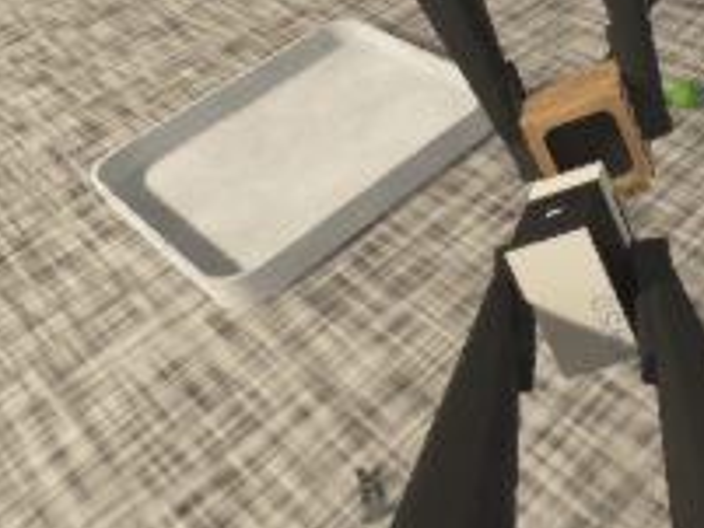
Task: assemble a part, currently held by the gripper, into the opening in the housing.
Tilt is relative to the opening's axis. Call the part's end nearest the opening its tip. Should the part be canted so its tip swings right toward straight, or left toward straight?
Left
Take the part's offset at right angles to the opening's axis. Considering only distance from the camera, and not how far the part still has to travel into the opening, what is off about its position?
It is too far from the camera
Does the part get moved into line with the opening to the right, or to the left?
left
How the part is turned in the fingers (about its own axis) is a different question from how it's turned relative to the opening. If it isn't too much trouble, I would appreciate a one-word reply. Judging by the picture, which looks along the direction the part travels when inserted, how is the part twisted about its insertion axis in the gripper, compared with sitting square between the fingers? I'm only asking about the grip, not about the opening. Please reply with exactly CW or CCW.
CCW
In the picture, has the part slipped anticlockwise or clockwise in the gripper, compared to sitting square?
anticlockwise
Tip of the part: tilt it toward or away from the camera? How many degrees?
Toward, 6°
